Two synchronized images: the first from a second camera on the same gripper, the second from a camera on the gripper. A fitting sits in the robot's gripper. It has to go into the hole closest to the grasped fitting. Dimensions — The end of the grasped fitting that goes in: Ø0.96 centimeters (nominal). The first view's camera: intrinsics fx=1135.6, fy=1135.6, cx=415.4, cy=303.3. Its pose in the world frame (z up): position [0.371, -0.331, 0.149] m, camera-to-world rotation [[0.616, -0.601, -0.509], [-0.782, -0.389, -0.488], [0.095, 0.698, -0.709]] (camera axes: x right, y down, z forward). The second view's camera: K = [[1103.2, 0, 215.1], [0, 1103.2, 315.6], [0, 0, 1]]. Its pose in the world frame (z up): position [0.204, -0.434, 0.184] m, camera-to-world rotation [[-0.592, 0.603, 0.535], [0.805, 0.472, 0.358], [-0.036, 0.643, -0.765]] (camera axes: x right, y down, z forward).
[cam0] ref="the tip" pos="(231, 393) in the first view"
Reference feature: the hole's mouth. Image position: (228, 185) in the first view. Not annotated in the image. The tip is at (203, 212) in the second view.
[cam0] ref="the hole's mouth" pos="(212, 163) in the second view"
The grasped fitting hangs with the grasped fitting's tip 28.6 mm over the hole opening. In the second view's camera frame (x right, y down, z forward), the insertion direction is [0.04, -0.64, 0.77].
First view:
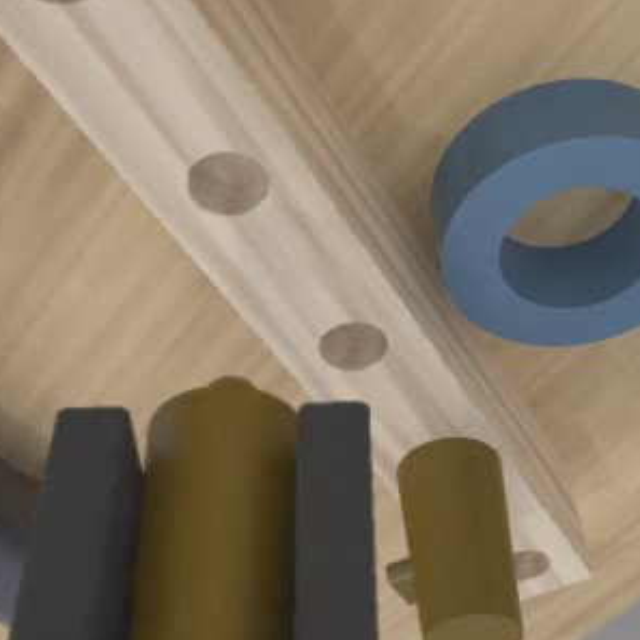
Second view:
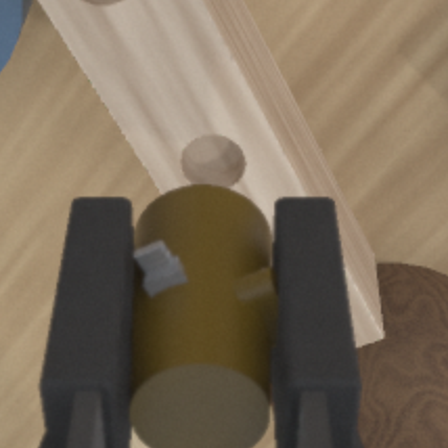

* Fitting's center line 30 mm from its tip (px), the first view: (215, 610)
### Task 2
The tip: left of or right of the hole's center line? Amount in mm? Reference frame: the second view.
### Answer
Left, 1 mm
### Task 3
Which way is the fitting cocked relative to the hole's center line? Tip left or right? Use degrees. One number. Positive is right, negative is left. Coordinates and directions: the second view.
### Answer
-2
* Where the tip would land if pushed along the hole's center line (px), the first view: (235, 240)
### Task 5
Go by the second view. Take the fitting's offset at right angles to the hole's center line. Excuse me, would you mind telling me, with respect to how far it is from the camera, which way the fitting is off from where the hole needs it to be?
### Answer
Too near the camera
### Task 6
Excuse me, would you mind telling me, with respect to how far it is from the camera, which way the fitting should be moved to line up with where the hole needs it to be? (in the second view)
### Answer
Farther from the camera
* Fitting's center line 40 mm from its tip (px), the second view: (200, 414)
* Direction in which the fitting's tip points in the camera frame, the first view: [-0.06, -0.70, 0.71]
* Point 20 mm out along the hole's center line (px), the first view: (224, 287)
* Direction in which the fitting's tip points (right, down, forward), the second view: [0.00, -0.64, 0.77]
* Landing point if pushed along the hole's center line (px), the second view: (211, 111)
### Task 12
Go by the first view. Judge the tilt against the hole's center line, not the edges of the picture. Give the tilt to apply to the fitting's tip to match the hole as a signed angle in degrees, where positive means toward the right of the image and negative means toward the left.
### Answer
-2°
